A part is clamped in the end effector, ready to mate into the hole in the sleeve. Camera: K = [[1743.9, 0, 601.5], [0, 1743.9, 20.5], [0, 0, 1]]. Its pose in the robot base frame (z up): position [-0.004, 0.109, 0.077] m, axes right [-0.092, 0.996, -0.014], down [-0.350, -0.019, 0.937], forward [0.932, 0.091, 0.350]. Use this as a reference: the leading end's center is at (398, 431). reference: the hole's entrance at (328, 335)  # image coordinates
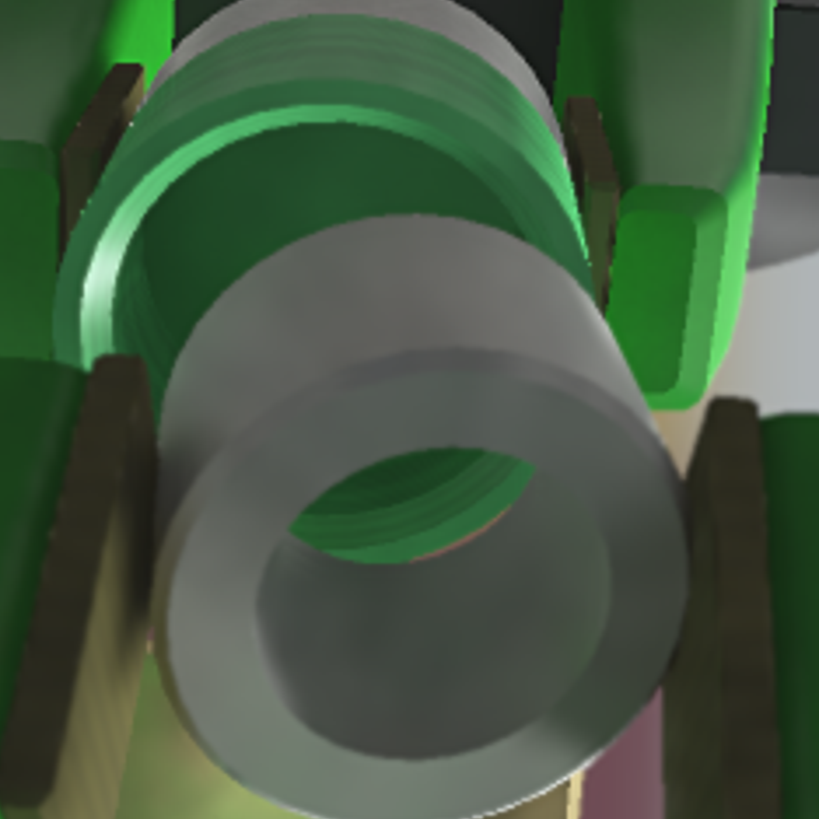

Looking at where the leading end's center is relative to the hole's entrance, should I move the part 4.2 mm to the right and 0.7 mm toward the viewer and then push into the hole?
No. That move goes the wrong way. Swing the part's rear end 7° to the left, pivoting on its leading end. Move the part 4.2 mm to the left and 0.7 mm toward the viewer. Then push it straight in.
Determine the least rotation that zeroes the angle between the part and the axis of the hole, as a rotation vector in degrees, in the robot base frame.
[-1, -1, 7]
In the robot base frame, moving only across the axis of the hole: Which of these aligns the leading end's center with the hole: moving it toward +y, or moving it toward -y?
-y
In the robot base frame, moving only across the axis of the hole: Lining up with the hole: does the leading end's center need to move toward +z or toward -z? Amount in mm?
1.2 mm -z
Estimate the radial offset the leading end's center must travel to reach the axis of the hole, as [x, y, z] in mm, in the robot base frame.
[0.1, -4.1, -1.2]
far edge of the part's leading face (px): (380, 633)
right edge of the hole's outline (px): (544, 348)
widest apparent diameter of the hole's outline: 438 px
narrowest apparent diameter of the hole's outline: 396 px
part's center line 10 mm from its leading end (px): (421, 535)
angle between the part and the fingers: 34°
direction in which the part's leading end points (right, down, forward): [-0.21, -0.27, 0.94]
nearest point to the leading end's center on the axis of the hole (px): (318, 414)
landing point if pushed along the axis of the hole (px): (401, 351)
